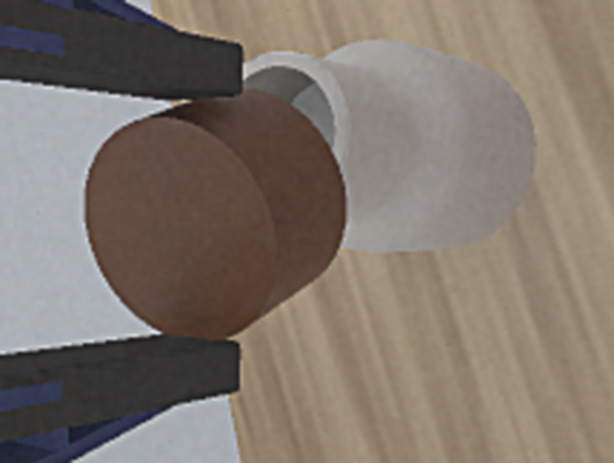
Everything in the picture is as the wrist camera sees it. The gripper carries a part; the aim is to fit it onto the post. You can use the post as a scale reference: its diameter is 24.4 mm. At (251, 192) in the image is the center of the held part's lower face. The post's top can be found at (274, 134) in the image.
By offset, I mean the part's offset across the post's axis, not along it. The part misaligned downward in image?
Yes

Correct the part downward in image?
No

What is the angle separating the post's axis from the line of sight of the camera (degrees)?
33°

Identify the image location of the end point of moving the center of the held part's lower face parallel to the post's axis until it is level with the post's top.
(299, 194)

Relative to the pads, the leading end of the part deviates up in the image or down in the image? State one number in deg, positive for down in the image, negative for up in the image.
-17

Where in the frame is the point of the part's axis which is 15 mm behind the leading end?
(186, 226)

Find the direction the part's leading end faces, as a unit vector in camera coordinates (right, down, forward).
[0.60, -0.29, 0.75]

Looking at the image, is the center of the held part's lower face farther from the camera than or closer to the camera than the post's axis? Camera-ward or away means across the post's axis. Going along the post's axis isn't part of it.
closer

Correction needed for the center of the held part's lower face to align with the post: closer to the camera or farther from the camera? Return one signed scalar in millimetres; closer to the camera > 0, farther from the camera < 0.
-5

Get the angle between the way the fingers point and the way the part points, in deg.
17°

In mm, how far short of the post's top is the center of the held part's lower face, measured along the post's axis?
13 mm
